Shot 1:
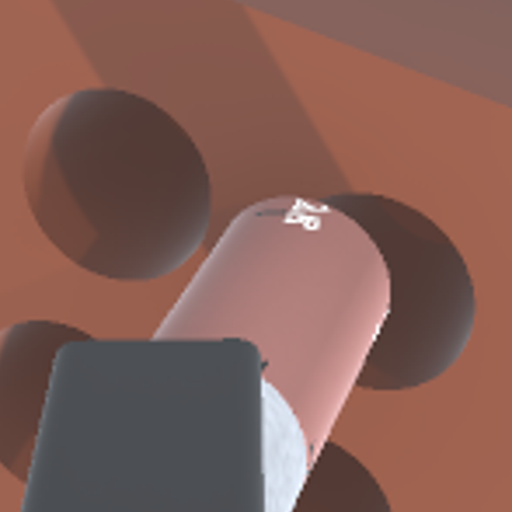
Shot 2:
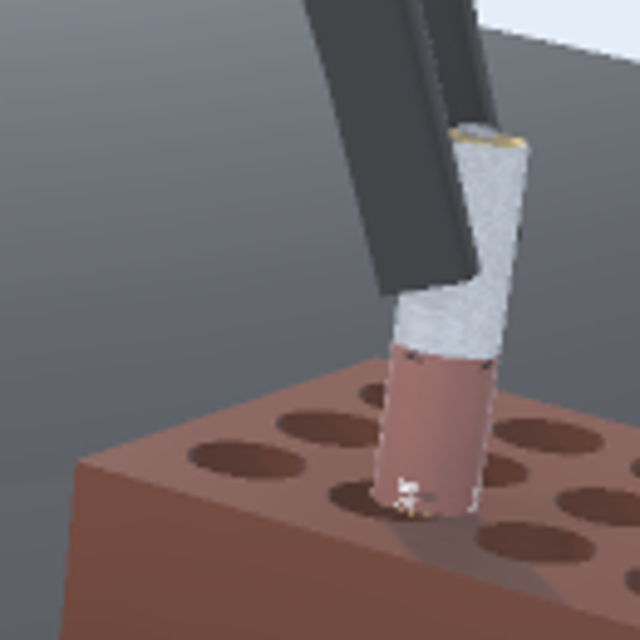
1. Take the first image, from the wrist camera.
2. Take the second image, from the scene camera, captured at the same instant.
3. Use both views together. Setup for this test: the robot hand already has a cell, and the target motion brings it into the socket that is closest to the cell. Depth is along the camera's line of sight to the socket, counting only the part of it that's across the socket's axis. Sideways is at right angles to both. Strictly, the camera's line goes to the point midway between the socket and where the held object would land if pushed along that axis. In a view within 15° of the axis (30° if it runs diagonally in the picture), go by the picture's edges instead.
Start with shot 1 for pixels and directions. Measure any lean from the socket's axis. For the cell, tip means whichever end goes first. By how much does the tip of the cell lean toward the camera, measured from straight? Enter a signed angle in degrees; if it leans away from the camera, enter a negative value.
4°

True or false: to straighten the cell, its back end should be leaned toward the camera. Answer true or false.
true

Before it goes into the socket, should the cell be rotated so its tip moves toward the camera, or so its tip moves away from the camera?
It should be rotated so its tip moves away from the camera.

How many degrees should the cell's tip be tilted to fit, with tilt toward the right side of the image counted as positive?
3°

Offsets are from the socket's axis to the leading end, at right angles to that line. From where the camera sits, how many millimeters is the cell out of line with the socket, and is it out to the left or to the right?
5.0 mm, to the left

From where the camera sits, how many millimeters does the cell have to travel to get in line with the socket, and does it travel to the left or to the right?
5.0 mm, to the right

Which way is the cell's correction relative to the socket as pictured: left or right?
Right
